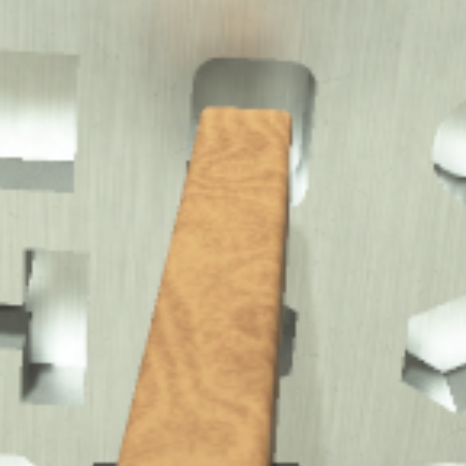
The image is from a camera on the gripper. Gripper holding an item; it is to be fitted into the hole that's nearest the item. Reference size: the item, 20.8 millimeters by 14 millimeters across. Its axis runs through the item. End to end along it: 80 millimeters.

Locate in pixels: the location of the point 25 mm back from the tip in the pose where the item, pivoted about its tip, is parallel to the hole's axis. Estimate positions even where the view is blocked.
(253, 246)
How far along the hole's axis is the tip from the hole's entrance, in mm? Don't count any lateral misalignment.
11.3 mm
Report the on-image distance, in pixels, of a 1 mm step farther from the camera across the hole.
5.6
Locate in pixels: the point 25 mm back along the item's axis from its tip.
(233, 252)
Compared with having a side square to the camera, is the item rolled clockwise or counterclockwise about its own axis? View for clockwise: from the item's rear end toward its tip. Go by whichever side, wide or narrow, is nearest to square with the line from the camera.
counterclockwise
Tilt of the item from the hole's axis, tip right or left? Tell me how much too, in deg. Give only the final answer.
6 degrees right
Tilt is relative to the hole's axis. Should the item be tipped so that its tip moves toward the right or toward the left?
Its tip should move toward the left.
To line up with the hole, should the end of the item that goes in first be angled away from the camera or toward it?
away
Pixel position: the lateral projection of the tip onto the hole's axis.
(253, 165)
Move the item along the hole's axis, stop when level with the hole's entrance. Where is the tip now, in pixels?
(243, 137)
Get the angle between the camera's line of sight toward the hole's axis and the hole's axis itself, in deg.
24
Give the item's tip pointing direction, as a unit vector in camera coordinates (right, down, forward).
[0.11, -0.33, 0.94]
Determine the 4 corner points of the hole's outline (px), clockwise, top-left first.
(194, 55), (319, 62), (303, 213), (184, 205)
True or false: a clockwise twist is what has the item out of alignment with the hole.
False
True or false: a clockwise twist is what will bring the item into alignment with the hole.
True
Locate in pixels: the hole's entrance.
(250, 135)
